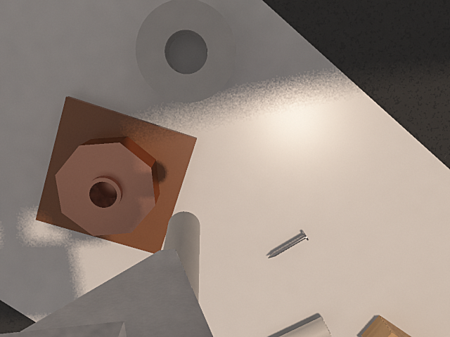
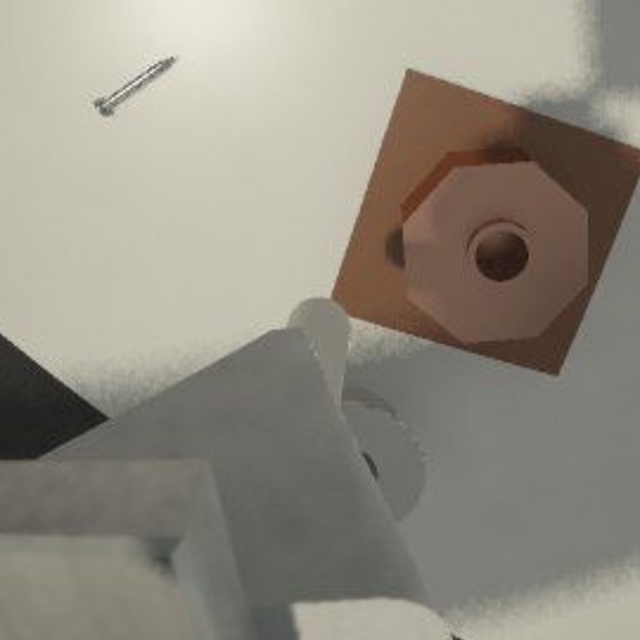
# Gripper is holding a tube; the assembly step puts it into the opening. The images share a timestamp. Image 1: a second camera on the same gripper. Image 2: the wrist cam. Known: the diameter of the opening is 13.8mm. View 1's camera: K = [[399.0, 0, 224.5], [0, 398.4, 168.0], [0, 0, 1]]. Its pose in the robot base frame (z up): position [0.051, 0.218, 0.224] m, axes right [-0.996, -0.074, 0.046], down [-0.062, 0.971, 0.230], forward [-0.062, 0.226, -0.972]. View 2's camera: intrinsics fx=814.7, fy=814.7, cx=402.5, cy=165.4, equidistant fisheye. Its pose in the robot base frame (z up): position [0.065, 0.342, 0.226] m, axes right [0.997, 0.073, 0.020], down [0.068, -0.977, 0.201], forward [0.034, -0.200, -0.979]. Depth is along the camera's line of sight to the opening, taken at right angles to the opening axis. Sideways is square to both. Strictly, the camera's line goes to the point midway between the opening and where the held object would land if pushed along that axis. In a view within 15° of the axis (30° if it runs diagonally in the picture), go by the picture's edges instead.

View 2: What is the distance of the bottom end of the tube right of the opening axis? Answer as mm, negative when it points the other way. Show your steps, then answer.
Tip at (319, 327), opening at (501, 256)
Gap along the axis ≈ 44.8 mm
Pushed straight in, it lands at (332, 258)
Its miss has a component of 168.5 px left
Scale that way ≈ 3.95 px/mm
Offset = 168.5 / 3.95 = 42.7 mm
Answer: -42.7
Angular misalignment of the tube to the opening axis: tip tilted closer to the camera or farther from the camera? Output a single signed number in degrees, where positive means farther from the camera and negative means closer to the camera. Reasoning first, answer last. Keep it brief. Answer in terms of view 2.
Tip at (319, 327)
10 mm back along its center line: (314, 344)
If it were straight, that would be at (315, 347)
The difference has a component of 3.4 px closer to the camera
At about 4.82 px/mm, that's 3.4 / 4.82 = 0.7 mm
Its back end leans asin(0.7 / 10) = 4° that way, so its tip points farther from the camera
Answer: 4
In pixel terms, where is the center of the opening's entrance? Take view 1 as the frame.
(103, 194)
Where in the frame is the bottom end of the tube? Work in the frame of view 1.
(184, 226)
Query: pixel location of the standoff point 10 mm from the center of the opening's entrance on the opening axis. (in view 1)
(97, 200)
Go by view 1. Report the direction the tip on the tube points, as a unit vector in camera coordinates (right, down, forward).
[-0.05, -0.30, 0.95]
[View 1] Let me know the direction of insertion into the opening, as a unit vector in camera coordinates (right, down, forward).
[-0.05, -0.23, 0.97]
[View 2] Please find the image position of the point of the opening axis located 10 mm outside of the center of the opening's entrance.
(507, 268)
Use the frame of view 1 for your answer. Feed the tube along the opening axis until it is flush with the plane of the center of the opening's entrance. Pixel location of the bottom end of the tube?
(188, 193)
